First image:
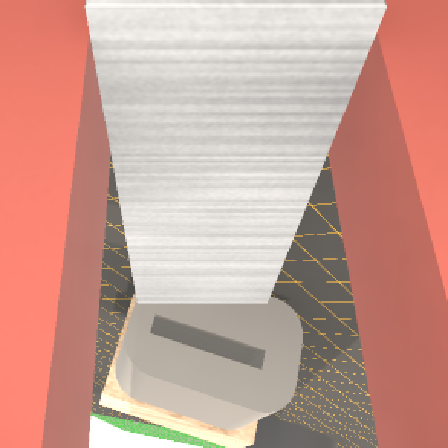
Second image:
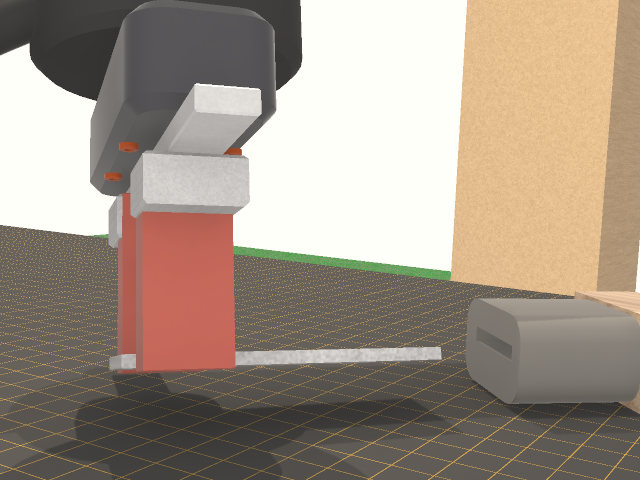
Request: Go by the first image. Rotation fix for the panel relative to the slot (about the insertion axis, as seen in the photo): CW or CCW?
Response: CW
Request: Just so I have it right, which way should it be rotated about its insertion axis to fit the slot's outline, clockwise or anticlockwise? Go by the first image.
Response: Clockwise
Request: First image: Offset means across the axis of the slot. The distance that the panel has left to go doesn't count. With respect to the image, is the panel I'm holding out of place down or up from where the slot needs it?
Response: up
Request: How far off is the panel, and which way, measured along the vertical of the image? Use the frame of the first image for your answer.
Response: 3.7 mm toward the top
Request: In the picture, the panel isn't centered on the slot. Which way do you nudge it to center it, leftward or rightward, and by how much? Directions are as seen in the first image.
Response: Rightward, 6.0 mm
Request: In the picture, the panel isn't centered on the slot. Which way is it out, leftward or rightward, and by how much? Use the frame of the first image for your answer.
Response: Leftward, 6.0 mm
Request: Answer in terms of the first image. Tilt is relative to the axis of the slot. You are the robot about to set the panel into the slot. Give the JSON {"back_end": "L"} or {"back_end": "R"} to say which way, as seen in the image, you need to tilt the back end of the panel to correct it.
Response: {"back_end": "R"}
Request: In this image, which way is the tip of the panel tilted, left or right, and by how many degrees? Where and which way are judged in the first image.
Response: Right, 8 degrees
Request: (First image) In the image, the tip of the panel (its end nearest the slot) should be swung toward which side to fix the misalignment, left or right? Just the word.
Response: left
